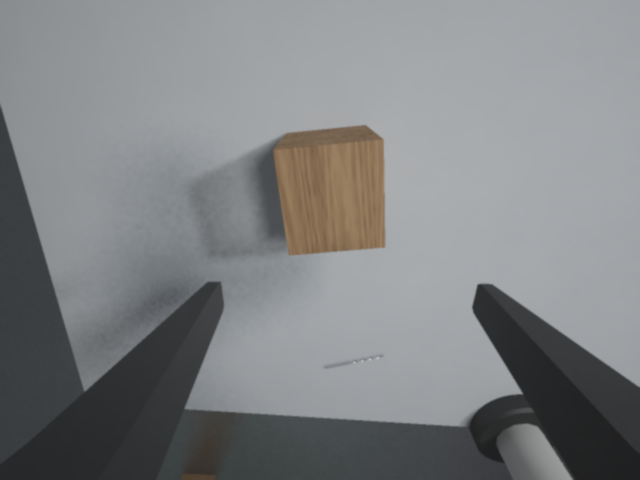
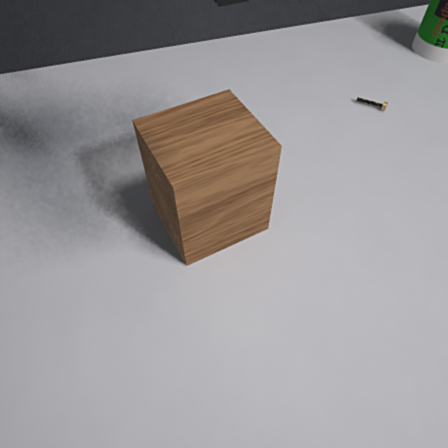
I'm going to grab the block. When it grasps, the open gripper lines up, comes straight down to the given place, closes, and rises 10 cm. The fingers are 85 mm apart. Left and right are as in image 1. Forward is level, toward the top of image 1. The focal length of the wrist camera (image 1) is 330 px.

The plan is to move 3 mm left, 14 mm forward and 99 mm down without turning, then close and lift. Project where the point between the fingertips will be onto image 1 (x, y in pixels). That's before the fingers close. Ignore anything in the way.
(332, 179)

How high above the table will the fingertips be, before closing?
63 mm

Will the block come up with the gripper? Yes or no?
Yes
